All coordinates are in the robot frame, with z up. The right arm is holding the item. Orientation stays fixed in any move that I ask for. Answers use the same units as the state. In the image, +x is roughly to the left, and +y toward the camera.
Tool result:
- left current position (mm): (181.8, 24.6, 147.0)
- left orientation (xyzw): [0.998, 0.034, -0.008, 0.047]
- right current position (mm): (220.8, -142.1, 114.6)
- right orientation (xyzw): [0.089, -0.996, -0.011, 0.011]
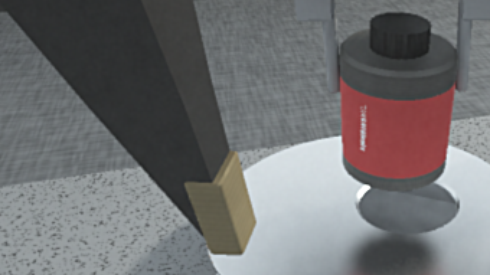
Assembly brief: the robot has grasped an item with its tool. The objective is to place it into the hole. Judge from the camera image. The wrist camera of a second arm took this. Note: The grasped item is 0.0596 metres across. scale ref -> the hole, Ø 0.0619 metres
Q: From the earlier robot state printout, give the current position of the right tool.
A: (220.8, -142.1, 114.6)

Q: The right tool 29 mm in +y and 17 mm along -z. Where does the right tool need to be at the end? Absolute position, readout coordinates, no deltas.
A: (220.8, -113.1, 97.6)

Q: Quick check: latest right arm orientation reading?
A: [0.089, -0.996, -0.011, 0.011]
